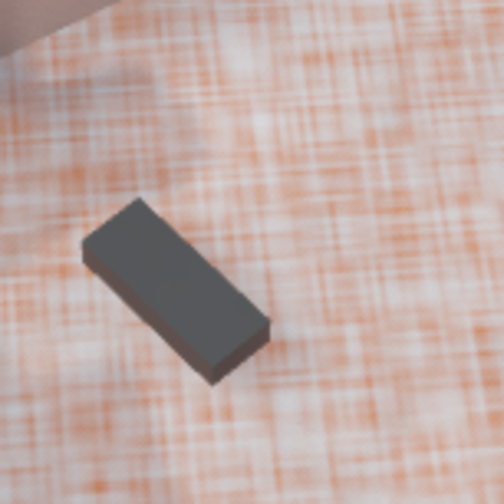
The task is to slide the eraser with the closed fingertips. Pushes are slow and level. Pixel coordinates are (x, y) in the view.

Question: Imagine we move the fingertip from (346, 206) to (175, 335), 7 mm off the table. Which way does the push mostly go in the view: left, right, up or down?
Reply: left

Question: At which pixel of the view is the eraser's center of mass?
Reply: (175, 290)

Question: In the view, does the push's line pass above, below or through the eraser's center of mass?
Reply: Below it

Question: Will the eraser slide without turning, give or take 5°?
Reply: No.
